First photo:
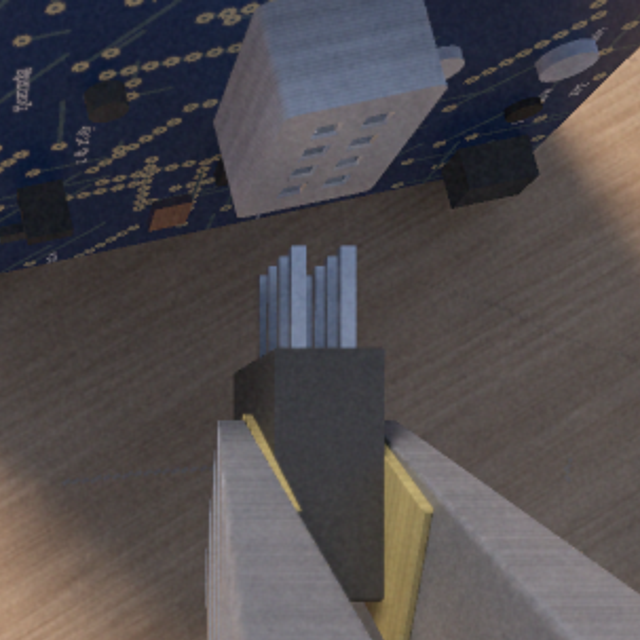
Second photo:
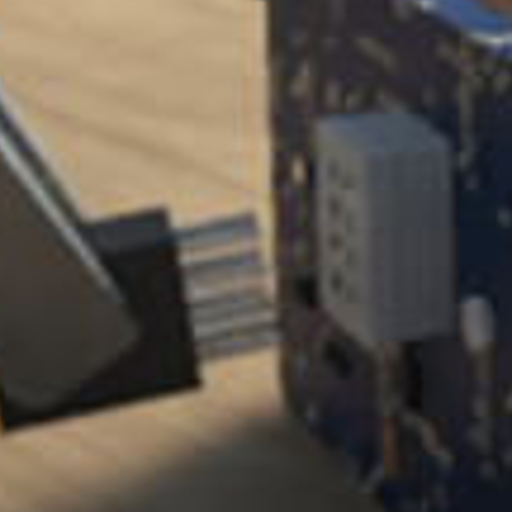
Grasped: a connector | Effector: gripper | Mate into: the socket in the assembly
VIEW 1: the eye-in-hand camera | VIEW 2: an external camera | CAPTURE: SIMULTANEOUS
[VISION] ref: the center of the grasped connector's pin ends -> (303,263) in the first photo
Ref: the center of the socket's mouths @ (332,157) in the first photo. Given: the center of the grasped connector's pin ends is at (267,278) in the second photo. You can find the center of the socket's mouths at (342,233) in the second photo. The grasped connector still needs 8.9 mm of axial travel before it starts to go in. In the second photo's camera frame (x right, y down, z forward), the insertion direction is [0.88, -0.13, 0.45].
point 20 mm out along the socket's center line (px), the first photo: (378,337)
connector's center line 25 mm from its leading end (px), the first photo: (303,490)
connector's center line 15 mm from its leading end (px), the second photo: (151,303)
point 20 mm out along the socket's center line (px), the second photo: (193,261)
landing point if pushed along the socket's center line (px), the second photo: (331,266)
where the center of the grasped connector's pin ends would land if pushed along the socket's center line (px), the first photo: (284,187)

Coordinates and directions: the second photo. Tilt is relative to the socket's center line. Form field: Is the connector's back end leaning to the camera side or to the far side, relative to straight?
The back end leans 14° to the far side.

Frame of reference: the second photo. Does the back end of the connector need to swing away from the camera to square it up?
No

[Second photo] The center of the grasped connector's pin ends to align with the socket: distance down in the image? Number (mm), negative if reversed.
-3.8

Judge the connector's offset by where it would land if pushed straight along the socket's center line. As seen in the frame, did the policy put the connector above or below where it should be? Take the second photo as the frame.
Below

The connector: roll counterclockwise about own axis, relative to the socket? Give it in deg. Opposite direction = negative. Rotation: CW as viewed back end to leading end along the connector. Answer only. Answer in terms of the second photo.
0

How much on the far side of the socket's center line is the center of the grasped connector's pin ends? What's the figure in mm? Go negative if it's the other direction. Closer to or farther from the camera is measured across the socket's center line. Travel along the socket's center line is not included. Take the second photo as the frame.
6.0

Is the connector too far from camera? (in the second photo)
Yes

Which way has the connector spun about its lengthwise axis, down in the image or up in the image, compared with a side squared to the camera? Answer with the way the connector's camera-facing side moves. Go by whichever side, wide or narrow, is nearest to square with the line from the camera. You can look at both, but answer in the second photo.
down

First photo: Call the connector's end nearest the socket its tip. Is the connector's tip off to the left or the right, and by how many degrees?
The right, 14°

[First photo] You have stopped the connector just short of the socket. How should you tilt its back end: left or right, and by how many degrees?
Right, 14°
